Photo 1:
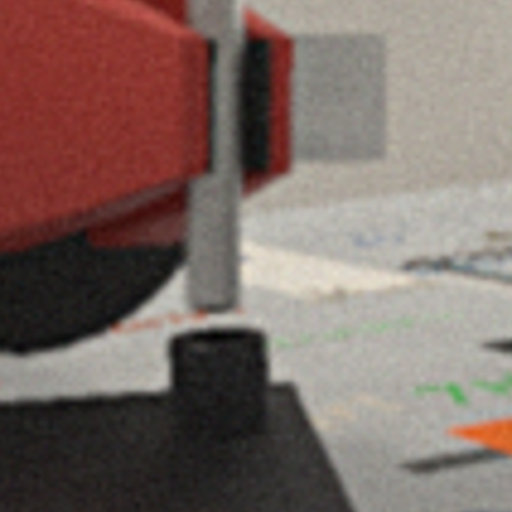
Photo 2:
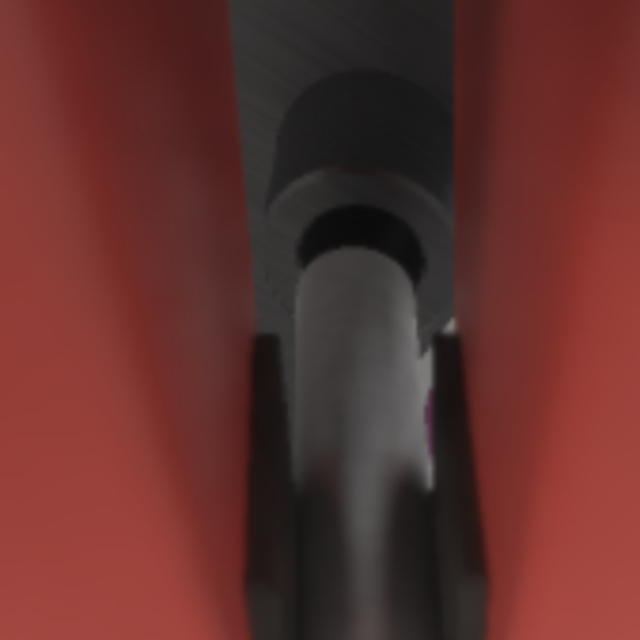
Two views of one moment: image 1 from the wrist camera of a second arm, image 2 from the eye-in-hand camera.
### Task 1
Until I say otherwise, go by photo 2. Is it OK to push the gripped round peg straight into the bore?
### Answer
No. Swing the gripped round peg's back end 5° to the left, pivoting on its tip. Then push it straight in.
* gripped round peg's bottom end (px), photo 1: (213, 310)
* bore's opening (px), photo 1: (216, 335)
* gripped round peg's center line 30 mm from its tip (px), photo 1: (214, 84)
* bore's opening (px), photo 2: (361, 263)
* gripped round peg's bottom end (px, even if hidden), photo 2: (355, 291)
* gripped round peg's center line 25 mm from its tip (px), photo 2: (367, 574)
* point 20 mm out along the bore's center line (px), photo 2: (340, 468)
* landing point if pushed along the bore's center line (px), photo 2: (358, 260)
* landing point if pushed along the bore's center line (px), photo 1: (214, 335)

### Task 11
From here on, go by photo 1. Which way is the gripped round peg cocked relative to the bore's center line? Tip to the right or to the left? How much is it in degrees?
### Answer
left, 4°

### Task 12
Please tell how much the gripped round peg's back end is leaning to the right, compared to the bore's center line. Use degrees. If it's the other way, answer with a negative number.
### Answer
4
